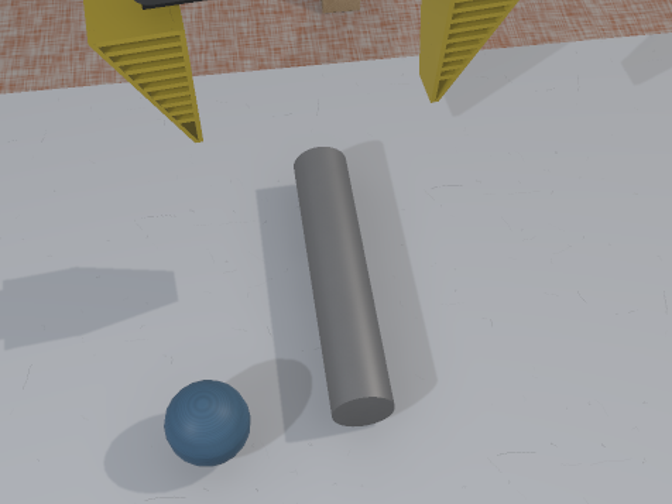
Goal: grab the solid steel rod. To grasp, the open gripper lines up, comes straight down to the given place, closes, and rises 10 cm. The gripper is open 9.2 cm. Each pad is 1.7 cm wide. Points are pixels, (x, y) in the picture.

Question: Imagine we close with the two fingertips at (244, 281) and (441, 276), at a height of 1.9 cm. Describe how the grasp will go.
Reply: It slips out of the fingers as they lift.
